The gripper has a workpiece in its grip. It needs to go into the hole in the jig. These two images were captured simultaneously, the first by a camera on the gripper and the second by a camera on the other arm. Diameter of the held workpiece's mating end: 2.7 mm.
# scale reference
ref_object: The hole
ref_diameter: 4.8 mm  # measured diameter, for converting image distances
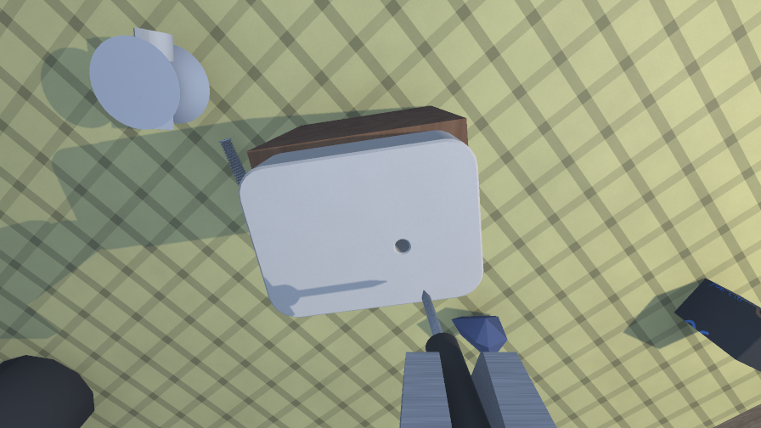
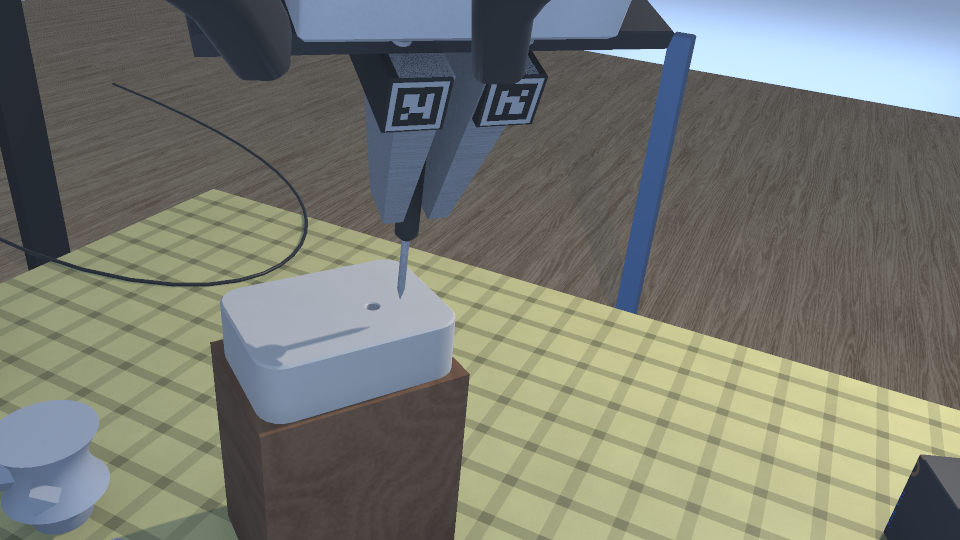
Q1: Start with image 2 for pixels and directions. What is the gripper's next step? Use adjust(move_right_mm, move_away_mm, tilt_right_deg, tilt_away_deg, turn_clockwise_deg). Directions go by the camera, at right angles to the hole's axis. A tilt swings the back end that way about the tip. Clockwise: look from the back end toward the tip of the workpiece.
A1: adjust(-9.6, 8.5, -3, -1, 0)
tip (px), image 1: [423, 290]
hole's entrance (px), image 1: [402, 246]
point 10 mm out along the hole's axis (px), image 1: [404, 261]
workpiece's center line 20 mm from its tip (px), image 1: [437, 332]
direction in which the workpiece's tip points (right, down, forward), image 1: [-0.06, -0.33, 0.94]
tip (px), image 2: [400, 298]
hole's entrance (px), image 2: [372, 306]
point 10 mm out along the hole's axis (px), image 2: [373, 282]
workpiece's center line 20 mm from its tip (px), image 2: [405, 247]
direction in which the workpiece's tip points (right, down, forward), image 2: [-0.13, 0.88, 0.45]
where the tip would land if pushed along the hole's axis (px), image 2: [399, 319]
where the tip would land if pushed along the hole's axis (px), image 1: [420, 276]
